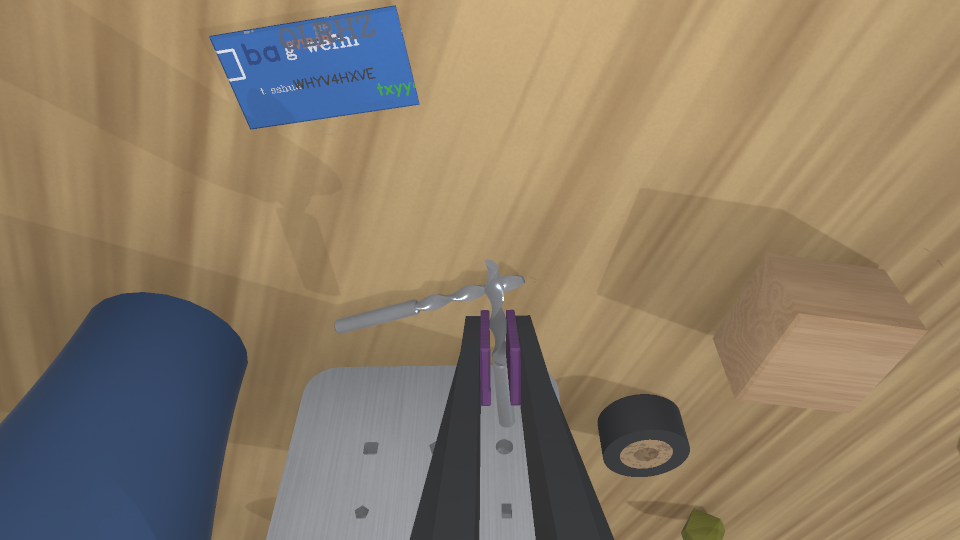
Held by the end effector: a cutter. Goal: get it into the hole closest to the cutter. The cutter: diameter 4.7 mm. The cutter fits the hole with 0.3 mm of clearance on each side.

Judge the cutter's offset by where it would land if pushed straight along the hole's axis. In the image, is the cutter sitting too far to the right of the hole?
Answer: Yes
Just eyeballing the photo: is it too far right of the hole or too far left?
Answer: It's too far right.
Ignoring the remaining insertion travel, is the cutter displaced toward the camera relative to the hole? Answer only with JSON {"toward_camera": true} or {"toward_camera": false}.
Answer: {"toward_camera": false}
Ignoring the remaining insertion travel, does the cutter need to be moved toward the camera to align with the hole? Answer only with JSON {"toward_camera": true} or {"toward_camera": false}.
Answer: {"toward_camera": true}
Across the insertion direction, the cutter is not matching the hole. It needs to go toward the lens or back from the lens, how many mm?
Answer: Toward the lens, 1 mm.
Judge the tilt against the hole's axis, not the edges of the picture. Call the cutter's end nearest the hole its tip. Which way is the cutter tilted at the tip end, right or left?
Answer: Right
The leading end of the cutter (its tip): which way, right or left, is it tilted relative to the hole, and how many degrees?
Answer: Right, 3.8°
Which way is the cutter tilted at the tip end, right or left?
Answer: Right
